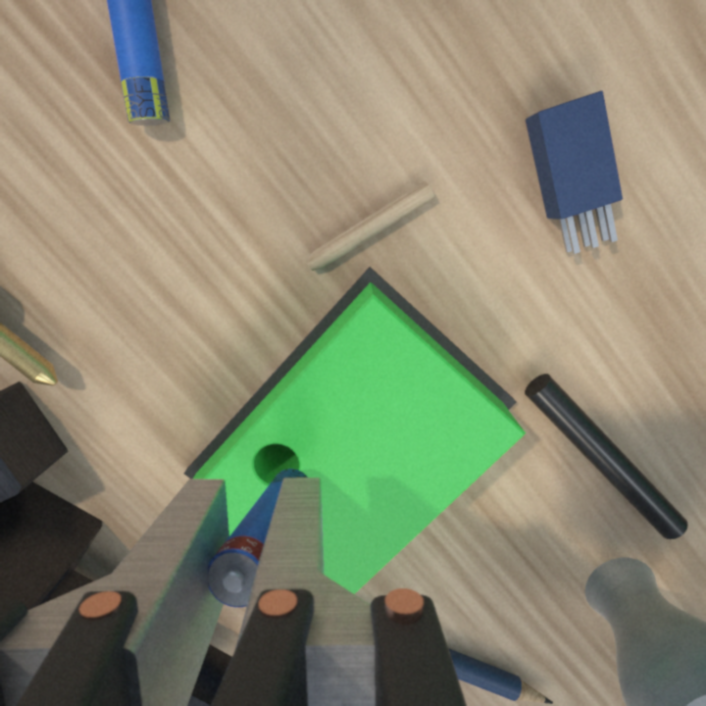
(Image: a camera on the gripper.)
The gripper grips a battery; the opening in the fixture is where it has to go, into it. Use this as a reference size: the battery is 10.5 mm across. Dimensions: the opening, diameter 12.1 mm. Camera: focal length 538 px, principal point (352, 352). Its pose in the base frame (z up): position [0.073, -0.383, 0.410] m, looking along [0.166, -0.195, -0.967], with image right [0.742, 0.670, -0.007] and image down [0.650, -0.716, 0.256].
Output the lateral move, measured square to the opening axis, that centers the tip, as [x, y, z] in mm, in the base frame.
[-5.2, -1.9, 0.0]

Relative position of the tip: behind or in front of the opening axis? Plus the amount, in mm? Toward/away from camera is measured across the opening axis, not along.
1 mm behind

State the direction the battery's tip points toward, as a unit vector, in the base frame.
[0.18, -0.05, -0.98]

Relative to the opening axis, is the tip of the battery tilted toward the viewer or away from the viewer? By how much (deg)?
7° away

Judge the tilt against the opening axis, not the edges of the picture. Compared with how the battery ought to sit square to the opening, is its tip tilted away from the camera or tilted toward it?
Away from the camera

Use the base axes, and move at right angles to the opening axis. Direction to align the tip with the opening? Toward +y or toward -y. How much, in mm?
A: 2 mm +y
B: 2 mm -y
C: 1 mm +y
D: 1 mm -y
B

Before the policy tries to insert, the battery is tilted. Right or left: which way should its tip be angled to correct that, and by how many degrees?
Left, 8 degrees

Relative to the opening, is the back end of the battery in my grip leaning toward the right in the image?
No

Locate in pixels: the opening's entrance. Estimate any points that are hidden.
(276, 465)

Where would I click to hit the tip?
(292, 488)

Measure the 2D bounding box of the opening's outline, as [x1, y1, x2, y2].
[253, 444, 299, 486]

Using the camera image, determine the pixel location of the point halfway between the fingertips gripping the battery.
(257, 530)

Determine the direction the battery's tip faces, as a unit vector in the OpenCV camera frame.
[0.11, -0.10, 0.99]

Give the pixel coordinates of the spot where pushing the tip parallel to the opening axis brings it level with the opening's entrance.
(296, 472)

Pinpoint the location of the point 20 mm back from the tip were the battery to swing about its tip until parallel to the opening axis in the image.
(281, 535)
